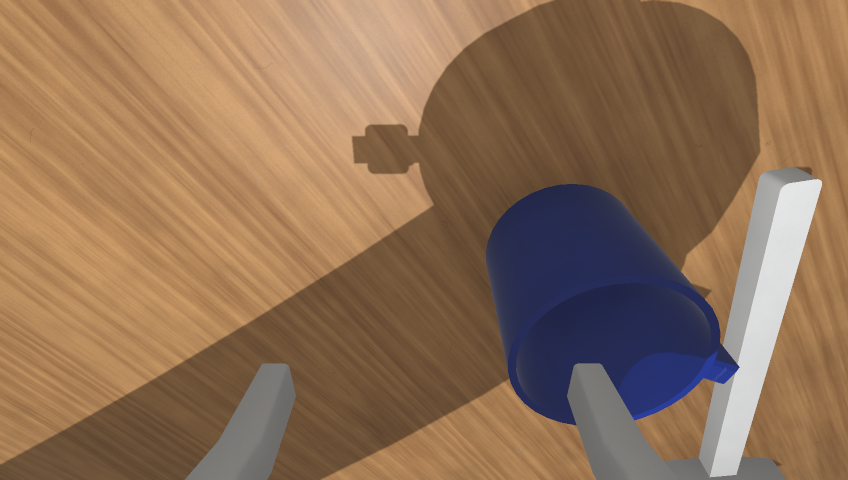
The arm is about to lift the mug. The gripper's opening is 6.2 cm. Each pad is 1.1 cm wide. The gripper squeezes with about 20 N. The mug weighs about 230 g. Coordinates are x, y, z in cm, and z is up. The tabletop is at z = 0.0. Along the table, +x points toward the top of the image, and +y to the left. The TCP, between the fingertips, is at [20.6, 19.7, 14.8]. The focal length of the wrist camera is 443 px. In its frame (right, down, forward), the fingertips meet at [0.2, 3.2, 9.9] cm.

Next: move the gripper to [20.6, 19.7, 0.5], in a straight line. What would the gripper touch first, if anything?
Nothing
